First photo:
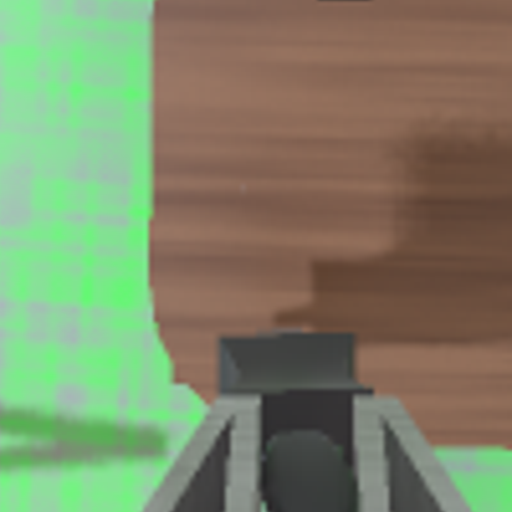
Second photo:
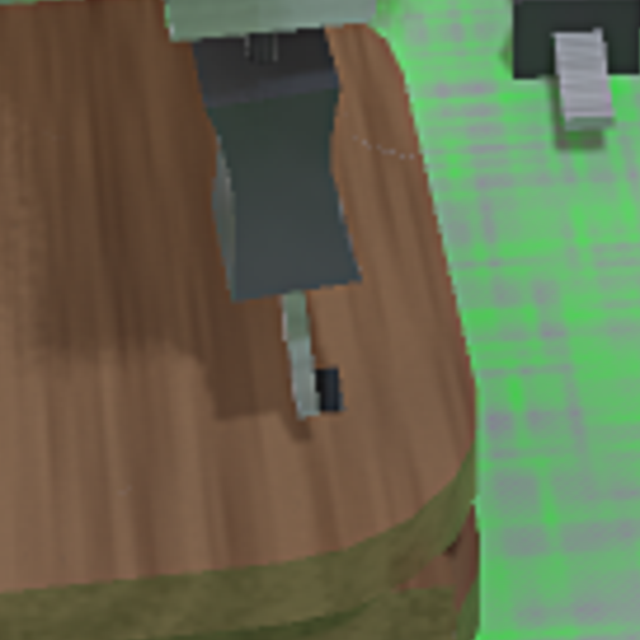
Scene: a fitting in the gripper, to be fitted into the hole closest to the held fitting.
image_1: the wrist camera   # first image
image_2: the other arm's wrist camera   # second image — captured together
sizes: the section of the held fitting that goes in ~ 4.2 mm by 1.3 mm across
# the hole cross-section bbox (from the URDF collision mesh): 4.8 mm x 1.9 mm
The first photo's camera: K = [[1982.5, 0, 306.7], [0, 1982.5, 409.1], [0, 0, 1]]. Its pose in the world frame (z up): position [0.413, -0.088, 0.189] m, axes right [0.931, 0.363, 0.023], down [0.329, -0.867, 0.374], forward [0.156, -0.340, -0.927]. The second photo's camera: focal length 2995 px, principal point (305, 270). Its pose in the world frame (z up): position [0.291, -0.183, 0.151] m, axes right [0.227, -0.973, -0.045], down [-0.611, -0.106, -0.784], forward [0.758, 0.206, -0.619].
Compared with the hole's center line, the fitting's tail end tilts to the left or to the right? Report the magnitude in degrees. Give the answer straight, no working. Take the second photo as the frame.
Left, 3°
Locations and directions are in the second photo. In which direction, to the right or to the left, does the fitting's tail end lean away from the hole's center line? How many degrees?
Left, 3°
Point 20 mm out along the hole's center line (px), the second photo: (315, 155)
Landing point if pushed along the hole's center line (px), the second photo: (307, 438)
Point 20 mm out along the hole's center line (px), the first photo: (337, 426)
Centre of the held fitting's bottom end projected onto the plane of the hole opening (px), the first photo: (277, 322)
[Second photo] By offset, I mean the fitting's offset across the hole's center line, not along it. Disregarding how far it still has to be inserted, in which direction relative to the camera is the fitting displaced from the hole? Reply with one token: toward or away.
toward
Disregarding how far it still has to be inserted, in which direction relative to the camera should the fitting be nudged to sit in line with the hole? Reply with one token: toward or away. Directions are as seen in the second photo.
away
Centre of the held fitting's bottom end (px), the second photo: (305, 398)
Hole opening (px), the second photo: (327, 390)
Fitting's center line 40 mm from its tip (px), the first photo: (310, 502)
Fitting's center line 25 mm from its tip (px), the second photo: (265, 82)
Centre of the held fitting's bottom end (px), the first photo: (278, 335)
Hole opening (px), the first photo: (328, 343)
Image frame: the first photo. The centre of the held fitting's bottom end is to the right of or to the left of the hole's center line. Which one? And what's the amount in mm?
Left, 4.5 mm
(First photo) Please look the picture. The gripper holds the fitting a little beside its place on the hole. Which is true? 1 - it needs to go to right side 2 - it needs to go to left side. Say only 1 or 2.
1
